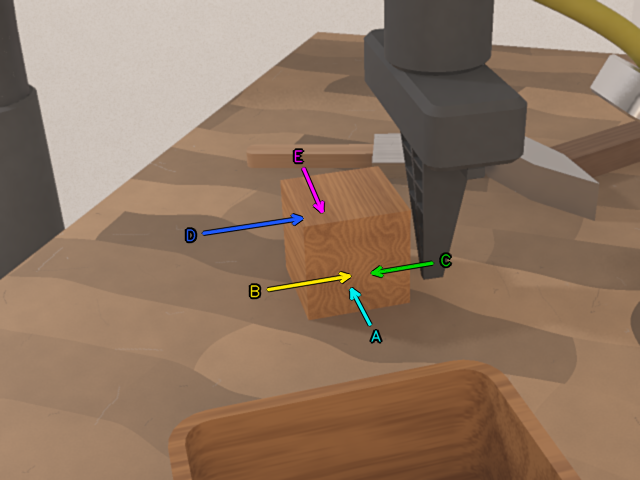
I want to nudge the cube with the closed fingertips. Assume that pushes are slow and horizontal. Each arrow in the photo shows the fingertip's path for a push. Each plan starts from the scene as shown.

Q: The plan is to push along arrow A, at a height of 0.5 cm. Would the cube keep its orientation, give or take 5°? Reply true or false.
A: true

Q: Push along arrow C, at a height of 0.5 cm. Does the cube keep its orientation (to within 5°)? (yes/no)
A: yes

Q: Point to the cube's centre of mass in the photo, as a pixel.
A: (344, 240)

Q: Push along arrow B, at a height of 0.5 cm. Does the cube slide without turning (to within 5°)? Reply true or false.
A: true
